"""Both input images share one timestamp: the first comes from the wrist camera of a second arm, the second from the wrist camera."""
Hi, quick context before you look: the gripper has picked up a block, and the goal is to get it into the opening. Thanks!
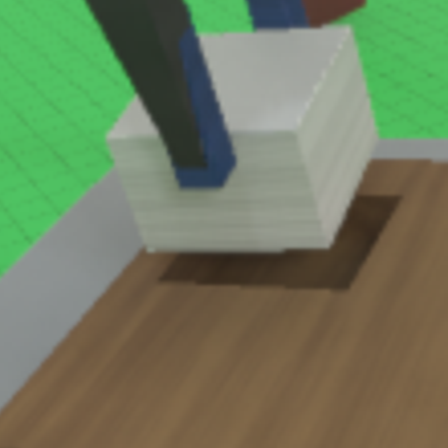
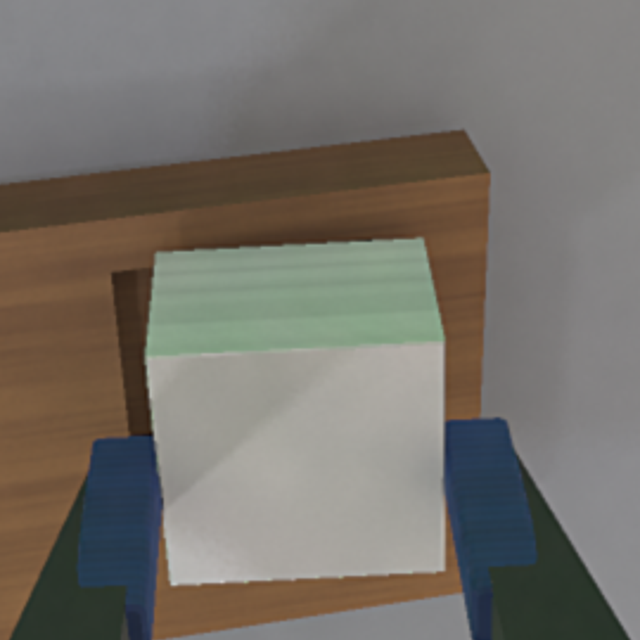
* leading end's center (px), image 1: (267, 194)
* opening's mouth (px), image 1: (284, 237)
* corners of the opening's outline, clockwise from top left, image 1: (230, 191), (403, 195), (347, 291), (155, 282)
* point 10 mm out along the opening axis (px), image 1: (275, 182)
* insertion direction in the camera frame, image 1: [0.10, 0.89, 0.44]
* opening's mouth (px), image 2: (249, 362)
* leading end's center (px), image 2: (295, 356)
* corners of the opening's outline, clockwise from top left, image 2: (110, 272), (373, 239), (374, 443), (133, 477)
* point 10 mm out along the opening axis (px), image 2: (263, 412)
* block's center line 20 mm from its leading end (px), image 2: (300, 458)
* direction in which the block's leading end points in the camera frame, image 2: [-0.01, -0.48, 0.88]
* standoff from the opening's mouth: 5.3 mm
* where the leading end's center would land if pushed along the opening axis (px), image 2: (287, 330)
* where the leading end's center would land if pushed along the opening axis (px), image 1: (271, 222)
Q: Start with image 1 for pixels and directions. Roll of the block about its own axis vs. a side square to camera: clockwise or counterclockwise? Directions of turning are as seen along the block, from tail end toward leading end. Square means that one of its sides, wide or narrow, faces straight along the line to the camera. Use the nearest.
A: clockwise
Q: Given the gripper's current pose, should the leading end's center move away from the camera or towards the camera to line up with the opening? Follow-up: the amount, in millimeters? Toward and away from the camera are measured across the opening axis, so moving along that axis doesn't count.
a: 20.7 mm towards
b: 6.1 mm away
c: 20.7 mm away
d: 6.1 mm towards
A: d
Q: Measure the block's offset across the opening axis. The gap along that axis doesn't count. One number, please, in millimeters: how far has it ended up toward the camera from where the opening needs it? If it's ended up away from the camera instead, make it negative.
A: -6.1 mm
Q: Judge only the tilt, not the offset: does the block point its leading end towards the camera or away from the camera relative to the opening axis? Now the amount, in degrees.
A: away, 7 degrees
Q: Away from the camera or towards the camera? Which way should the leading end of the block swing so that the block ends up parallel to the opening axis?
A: towards
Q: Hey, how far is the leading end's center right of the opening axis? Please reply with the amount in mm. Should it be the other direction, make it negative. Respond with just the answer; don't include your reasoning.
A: -1.6
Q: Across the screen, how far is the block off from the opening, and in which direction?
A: 1.6 mm to the left
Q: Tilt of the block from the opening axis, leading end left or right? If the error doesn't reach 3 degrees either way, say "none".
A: right
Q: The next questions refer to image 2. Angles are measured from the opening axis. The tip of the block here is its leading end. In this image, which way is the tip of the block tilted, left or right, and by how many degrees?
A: Right, 8 degrees
